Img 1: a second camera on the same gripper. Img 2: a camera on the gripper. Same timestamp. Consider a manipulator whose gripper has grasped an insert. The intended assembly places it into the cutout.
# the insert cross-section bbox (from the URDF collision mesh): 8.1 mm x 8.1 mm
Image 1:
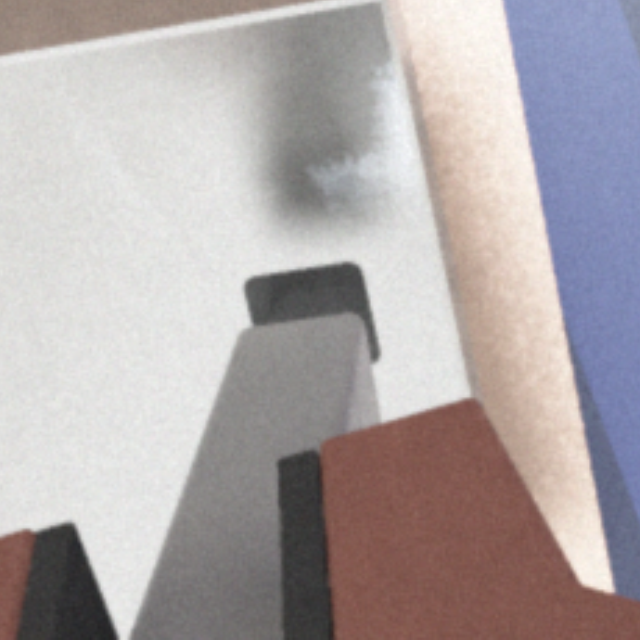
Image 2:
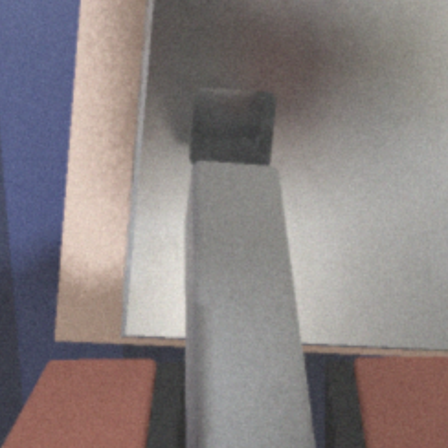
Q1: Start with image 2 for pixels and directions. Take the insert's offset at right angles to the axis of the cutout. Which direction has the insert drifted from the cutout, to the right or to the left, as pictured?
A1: It has drifted to the left.
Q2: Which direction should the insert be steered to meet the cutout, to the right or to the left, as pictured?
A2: It should be steered to the right.
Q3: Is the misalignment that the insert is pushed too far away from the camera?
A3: Yes
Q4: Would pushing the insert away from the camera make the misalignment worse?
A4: Yes
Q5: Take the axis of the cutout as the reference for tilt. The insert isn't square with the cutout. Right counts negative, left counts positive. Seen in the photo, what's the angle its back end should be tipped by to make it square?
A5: -5.5°
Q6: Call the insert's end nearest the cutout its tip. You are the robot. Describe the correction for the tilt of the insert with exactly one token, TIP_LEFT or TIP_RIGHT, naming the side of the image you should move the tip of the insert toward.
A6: TIP_LEFT
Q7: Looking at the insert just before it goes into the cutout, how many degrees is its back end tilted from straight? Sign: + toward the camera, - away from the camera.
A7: -15.3°
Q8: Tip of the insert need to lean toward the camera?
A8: No
